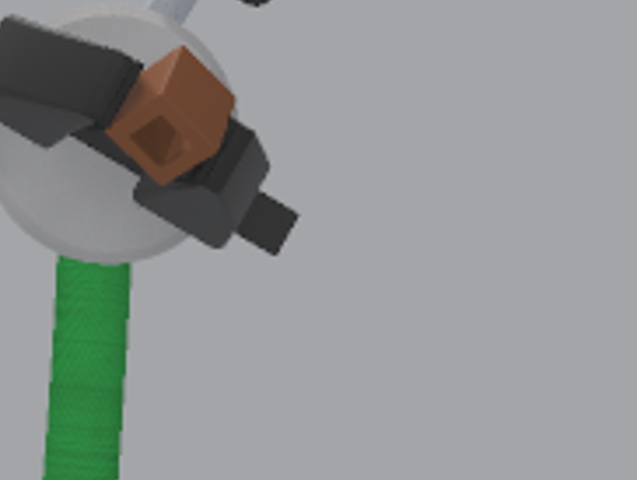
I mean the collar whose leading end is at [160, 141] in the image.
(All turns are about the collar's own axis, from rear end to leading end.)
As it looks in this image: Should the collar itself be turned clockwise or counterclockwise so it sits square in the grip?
Counterclockwise
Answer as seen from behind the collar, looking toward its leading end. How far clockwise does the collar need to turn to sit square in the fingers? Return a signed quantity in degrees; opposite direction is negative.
17
